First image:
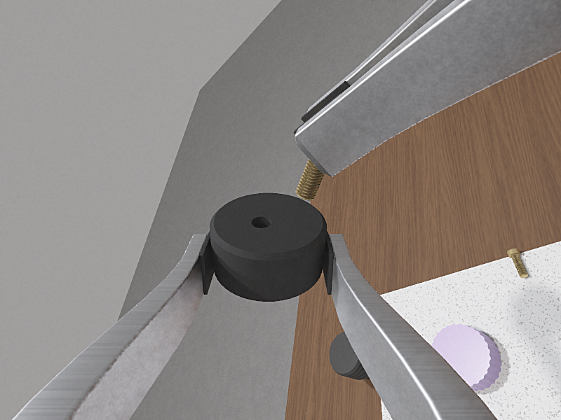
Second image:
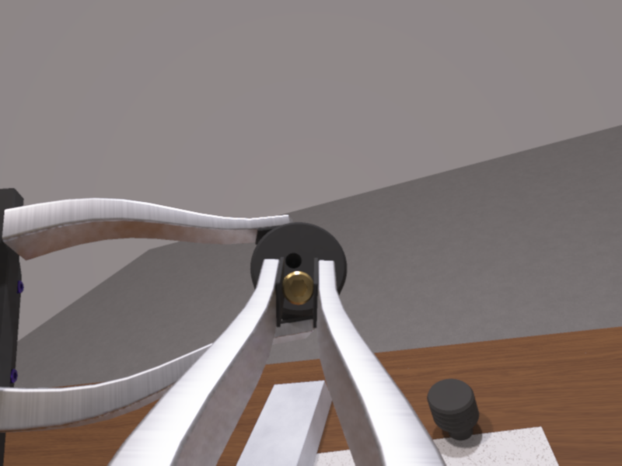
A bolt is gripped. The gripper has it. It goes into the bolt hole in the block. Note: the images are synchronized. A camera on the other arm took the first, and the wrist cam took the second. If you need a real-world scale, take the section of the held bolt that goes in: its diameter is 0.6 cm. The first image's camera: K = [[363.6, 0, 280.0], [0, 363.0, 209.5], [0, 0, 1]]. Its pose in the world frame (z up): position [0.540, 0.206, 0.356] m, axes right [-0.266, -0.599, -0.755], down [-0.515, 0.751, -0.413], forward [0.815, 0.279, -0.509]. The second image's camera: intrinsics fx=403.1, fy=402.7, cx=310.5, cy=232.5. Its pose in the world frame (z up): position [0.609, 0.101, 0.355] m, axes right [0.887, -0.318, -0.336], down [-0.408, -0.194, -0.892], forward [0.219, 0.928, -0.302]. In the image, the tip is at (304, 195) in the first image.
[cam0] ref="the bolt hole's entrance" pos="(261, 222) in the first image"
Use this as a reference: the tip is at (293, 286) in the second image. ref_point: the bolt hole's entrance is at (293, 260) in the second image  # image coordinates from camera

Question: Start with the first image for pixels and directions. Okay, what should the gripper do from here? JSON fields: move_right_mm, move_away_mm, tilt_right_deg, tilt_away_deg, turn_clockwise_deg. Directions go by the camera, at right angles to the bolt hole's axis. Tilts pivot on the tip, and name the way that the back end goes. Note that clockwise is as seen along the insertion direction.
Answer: {"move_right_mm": -12.9, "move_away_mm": 2.4, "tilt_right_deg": -17, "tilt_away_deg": 0, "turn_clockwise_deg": 0}

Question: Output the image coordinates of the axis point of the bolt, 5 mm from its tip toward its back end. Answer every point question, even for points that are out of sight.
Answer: (310, 180)

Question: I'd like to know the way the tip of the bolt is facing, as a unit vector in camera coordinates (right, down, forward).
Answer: [-0.31, 0.80, 0.51]

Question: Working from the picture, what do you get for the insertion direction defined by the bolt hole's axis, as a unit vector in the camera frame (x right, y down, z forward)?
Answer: [-0.02, 0.85, 0.53]

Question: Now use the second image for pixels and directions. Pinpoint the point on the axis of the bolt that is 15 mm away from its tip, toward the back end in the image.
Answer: (296, 287)

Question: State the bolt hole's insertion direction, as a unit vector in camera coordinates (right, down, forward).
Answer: [-0.05, 0.38, 0.92]

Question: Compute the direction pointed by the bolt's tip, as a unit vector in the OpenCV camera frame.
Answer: [-0.10, 0.11, 0.99]

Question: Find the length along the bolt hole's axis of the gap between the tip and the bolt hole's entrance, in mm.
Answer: 11.6

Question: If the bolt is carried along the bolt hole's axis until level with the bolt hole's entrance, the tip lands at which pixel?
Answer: (293, 294)

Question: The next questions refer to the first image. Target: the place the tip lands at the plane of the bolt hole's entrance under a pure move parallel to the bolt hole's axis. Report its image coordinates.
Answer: (302, 227)

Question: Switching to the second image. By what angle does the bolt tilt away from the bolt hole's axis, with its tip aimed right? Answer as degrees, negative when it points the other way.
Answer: -3

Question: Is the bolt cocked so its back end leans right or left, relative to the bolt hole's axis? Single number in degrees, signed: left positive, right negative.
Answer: -3
